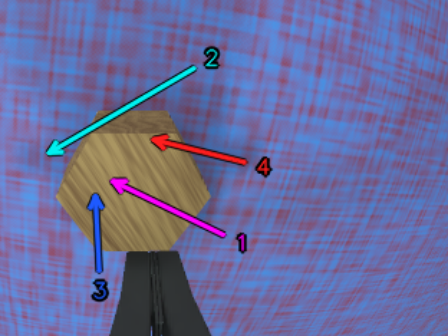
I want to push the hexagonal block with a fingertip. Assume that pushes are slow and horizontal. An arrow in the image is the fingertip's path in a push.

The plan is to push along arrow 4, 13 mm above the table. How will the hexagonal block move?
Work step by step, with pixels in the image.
The push goes from [244, 162] to [153, 139].
In the image, it goes mostly left.
The center of mass is at [133, 180].
The push's line passes above the center of mass.
Pushing left, above the center of mass, turns it counterclockwise.
Answer: It slides, and turns counterclockwise by about 20° (seen from above).
